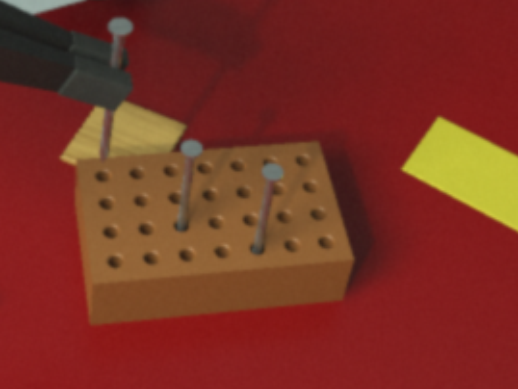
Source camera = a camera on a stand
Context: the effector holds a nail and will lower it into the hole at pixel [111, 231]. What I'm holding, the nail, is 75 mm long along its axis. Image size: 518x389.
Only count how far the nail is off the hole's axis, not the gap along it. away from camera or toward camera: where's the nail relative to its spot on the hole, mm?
away from camera, 4.3 mm
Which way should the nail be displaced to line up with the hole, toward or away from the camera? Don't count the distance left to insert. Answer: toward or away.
toward
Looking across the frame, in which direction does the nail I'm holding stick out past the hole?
To the left.
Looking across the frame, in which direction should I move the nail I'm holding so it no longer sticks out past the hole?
To the right.
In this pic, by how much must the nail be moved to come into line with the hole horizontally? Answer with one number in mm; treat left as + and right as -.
-5.1 mm
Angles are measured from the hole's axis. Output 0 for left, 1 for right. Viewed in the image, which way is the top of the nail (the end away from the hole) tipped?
1
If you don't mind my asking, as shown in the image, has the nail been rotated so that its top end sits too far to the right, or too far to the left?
Its top end sits 3° too far to the right.
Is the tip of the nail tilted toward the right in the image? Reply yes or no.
no
